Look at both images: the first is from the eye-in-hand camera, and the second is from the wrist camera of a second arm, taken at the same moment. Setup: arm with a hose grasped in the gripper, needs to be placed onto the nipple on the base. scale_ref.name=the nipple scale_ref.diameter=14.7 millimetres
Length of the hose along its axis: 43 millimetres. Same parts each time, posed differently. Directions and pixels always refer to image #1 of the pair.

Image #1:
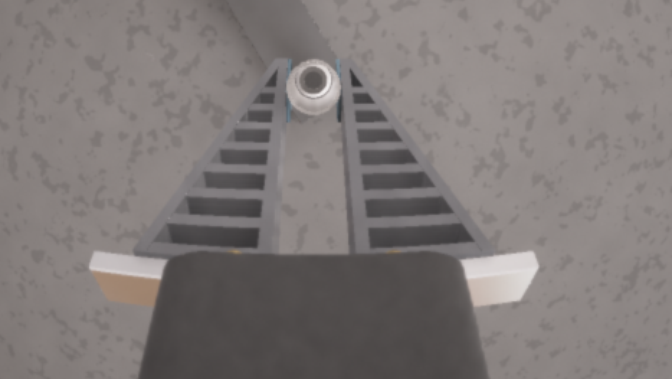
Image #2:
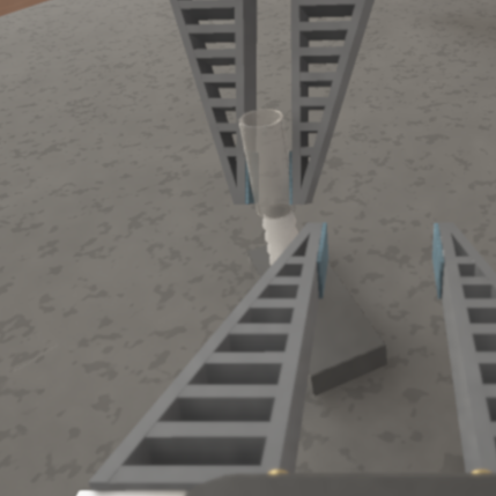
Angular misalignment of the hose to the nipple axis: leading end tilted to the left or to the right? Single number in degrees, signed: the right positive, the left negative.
0
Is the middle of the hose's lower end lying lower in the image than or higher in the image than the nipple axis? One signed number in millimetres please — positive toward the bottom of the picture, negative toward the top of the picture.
0.0
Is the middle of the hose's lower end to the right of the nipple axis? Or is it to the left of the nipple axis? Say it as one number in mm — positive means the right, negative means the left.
0.2
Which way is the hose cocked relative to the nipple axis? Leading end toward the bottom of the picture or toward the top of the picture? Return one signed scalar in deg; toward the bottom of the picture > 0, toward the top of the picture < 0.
0
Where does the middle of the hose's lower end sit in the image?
(313, 80)

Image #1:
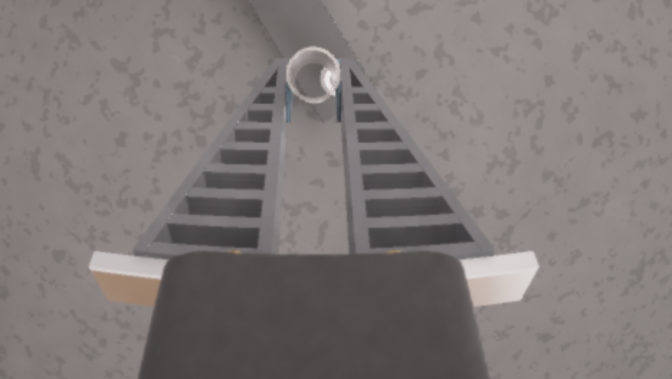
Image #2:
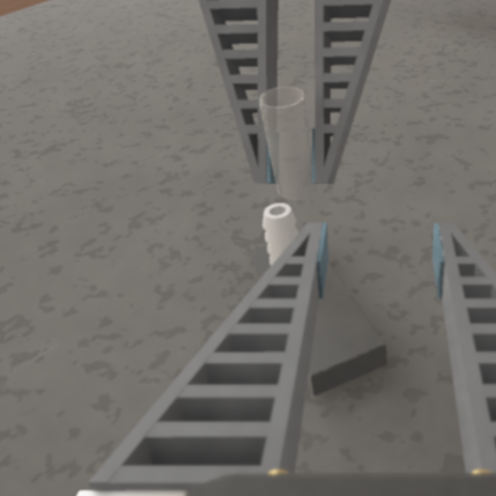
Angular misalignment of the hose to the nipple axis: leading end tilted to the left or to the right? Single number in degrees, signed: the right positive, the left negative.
0
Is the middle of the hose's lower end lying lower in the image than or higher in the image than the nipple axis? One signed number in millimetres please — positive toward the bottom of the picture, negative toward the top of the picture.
0.6
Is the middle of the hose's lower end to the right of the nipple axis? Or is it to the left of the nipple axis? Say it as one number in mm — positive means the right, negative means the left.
-10.3
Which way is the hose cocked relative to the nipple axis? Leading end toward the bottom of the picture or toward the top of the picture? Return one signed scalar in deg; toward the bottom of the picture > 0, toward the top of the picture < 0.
5
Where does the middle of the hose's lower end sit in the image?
(313, 81)

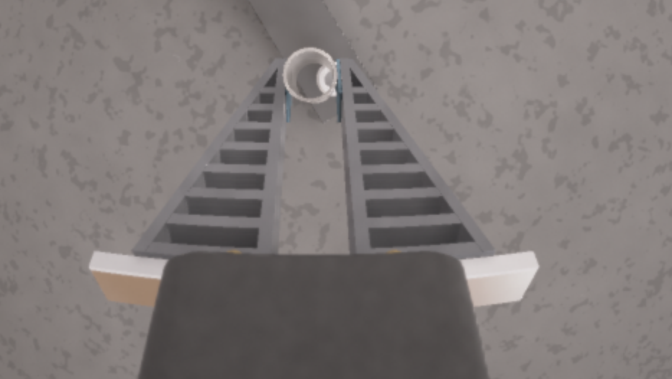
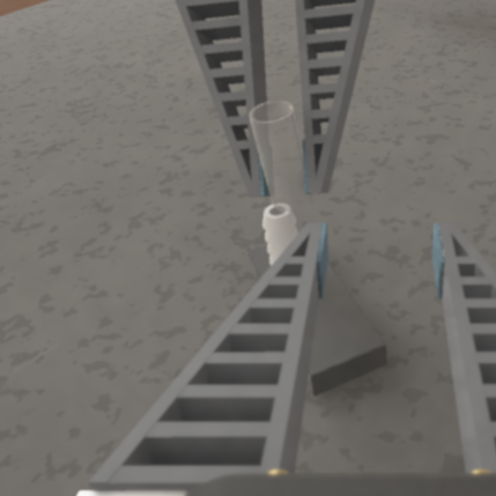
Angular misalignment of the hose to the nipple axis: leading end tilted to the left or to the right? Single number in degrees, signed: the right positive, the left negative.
-2
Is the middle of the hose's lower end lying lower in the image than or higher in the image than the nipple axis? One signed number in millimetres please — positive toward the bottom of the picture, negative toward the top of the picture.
0.8
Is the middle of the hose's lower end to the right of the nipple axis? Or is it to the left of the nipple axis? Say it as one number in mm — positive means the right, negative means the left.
-7.1
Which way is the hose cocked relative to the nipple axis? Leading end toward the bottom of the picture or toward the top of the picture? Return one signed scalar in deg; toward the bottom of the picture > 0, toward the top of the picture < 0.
5
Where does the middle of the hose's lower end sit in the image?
(314, 81)

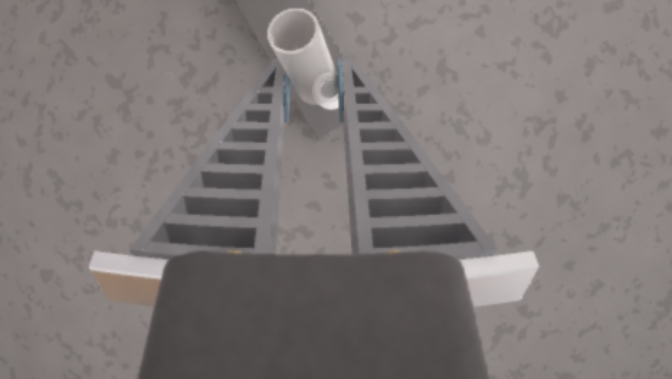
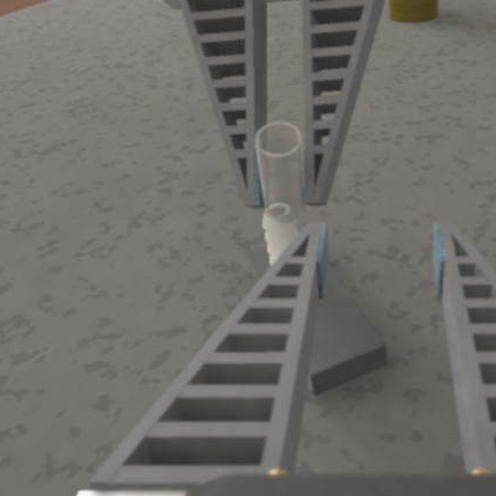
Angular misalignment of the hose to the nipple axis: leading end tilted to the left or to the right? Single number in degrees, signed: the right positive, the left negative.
8
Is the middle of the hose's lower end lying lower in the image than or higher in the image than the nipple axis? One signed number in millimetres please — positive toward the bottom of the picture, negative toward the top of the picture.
-1.4
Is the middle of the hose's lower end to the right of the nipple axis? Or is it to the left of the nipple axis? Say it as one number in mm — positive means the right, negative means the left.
-4.5
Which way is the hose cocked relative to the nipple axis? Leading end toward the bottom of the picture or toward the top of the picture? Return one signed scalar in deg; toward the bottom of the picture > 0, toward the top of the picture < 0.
20
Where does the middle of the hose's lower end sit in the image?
(317, 85)

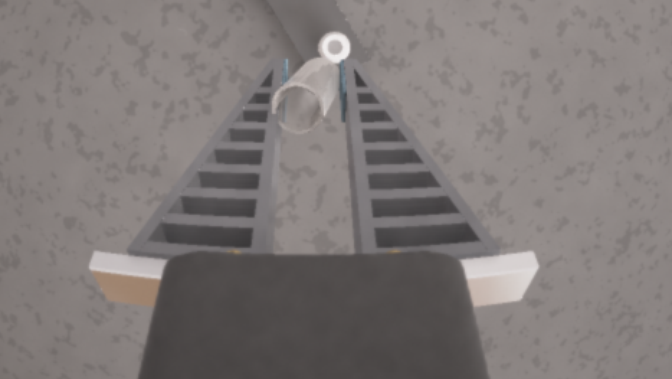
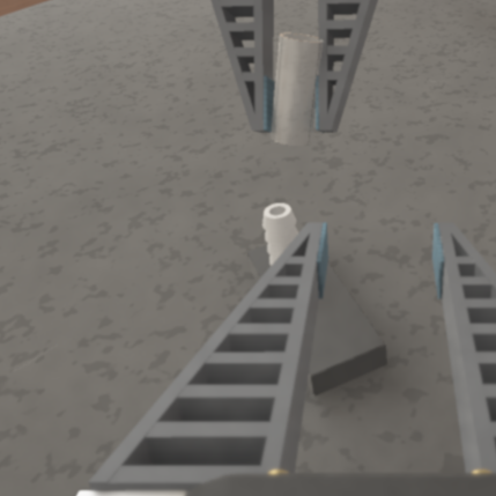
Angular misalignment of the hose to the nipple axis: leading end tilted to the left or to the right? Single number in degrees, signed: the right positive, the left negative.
11
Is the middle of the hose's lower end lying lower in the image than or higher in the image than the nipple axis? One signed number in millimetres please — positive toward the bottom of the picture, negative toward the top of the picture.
13.1
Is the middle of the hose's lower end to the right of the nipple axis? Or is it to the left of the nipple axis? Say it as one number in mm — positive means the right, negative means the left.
-7.0
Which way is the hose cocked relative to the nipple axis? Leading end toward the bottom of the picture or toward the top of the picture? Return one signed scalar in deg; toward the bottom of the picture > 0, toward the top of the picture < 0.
-11
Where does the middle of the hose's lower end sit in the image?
(320, 78)
